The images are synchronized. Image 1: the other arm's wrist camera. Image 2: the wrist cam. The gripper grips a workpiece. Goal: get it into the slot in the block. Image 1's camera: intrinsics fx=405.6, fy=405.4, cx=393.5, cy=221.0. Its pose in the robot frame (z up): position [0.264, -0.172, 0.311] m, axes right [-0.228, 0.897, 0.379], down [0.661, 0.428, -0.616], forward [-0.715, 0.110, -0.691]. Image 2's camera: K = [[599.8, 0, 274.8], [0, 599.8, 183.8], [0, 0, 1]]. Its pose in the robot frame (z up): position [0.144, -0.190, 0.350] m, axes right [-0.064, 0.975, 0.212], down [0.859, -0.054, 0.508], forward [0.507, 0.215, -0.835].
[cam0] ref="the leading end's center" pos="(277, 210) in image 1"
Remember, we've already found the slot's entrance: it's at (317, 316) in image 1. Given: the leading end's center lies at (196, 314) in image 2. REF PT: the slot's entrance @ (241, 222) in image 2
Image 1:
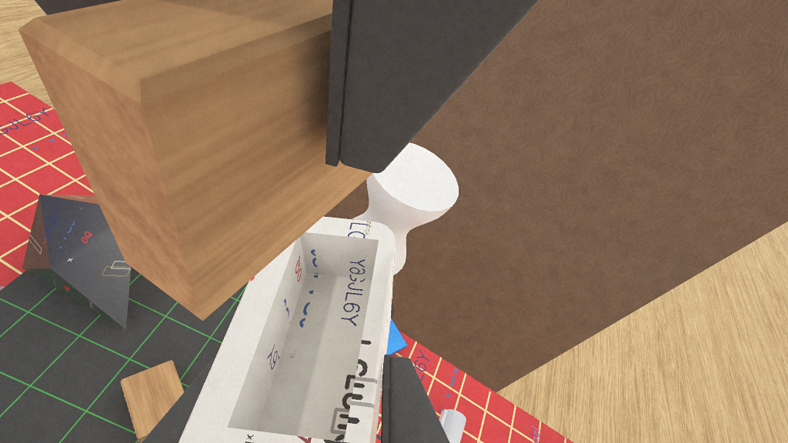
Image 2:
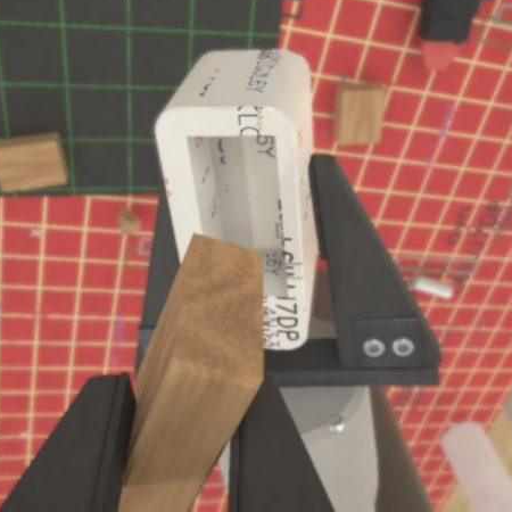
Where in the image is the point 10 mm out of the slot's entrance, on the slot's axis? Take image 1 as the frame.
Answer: (312, 286)

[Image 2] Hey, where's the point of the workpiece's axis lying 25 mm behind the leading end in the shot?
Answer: (181, 428)

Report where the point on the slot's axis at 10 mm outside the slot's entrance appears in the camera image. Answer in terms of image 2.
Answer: (232, 248)

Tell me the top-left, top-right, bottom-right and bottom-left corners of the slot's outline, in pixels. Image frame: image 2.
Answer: (186, 135), (275, 135), (288, 297), (212, 294)

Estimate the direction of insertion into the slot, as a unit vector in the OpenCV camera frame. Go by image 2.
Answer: [0.14, -0.52, 0.84]

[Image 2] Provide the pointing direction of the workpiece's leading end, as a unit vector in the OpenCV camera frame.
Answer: [-0.02, -0.53, 0.85]

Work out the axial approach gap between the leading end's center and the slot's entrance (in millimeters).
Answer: 29.8 mm

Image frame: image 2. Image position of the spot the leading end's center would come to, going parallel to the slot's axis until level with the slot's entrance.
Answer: (228, 224)

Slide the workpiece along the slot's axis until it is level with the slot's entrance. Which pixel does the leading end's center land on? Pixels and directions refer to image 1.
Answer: (301, 316)

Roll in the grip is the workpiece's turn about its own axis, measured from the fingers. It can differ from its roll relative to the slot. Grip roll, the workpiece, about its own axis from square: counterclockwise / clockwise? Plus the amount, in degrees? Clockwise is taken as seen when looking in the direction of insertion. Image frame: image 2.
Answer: clockwise, 21°

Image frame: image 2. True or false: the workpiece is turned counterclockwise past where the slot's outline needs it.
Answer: False

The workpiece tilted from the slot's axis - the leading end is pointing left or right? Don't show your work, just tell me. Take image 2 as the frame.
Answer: left

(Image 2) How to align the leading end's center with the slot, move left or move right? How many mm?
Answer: right, 2.7 mm

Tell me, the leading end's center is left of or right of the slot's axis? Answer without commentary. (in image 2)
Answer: left

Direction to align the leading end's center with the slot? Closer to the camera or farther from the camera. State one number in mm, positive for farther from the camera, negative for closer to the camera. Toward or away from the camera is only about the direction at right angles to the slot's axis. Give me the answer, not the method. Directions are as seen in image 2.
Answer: -1.7

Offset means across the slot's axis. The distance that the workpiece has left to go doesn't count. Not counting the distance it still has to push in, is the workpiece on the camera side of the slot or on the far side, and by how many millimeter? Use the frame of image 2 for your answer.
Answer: On the far side, 1.7 mm.

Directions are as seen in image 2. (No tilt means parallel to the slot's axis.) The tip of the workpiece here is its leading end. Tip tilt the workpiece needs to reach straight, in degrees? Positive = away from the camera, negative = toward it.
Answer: -3°
